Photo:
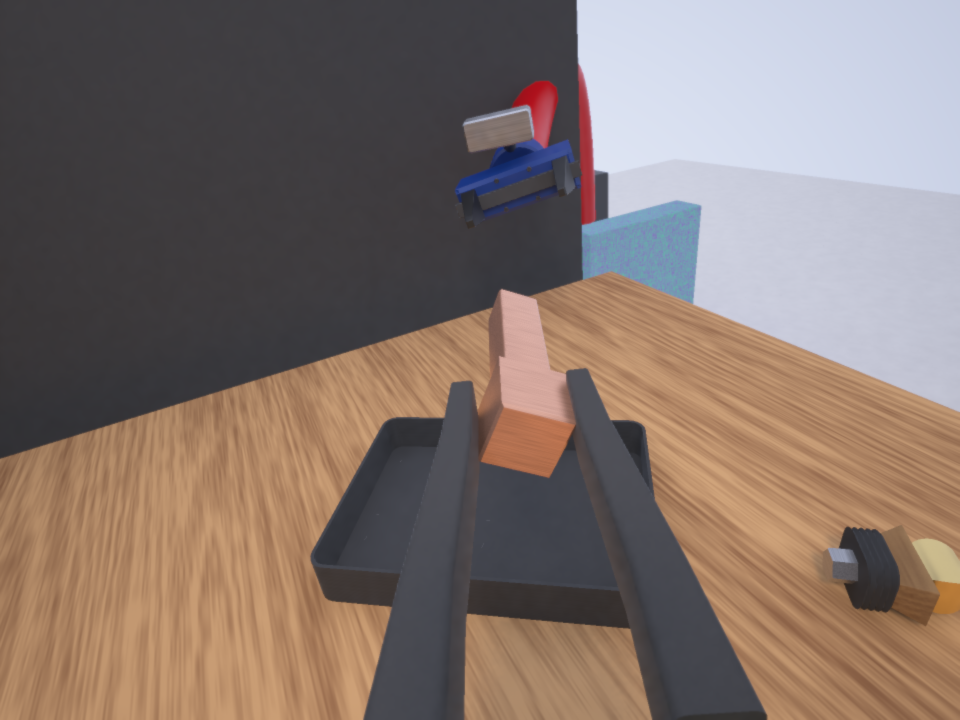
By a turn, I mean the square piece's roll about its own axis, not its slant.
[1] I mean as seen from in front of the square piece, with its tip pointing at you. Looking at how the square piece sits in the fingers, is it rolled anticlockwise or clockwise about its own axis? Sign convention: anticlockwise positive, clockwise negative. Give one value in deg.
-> 24.9

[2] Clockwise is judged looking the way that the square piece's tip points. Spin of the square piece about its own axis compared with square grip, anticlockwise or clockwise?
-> Clockwise
